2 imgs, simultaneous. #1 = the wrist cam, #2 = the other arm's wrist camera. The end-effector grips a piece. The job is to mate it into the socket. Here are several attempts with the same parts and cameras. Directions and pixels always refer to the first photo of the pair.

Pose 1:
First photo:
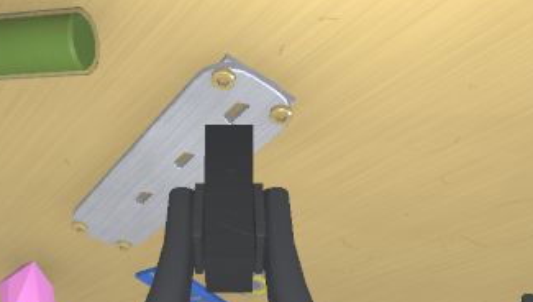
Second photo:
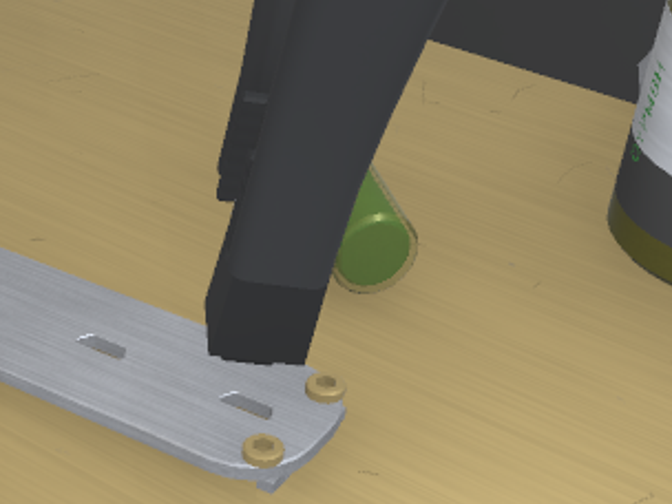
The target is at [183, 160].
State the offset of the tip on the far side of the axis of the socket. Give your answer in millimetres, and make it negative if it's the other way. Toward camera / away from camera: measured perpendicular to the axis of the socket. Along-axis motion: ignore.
-26

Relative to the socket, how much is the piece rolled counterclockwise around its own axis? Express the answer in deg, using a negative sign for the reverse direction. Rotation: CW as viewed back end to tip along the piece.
36

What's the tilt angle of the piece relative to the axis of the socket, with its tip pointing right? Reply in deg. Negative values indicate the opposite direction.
-5

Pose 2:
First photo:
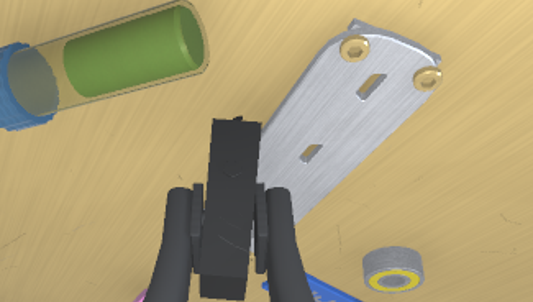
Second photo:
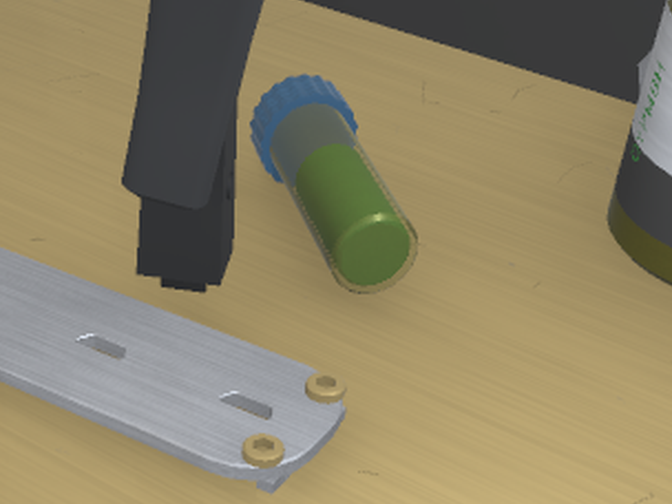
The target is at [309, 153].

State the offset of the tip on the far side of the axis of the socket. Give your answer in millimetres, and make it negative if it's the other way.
-12

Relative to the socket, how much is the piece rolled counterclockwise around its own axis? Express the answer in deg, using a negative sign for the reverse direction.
21

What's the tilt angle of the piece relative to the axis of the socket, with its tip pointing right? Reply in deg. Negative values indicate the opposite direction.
0
